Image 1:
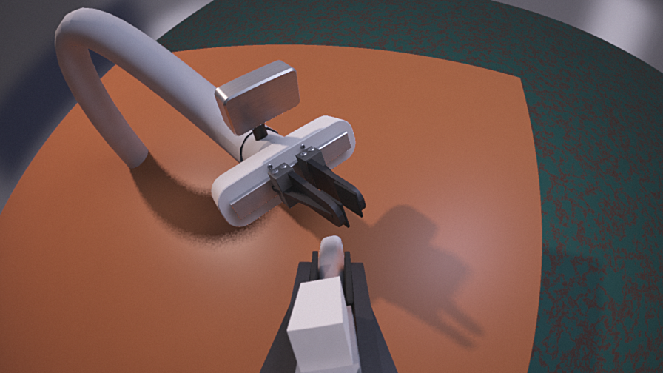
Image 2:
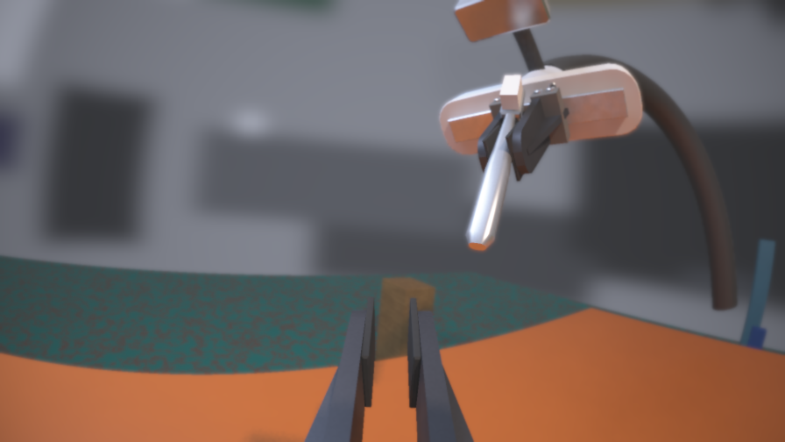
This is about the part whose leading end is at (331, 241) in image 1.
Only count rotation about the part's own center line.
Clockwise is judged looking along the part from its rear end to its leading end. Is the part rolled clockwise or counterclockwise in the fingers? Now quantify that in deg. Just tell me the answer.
12.8° counterclockwise
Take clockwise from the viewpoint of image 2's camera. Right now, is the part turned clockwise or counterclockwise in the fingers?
clockwise
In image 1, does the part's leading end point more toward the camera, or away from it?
away
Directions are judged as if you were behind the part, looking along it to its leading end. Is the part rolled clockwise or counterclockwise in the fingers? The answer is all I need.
counterclockwise
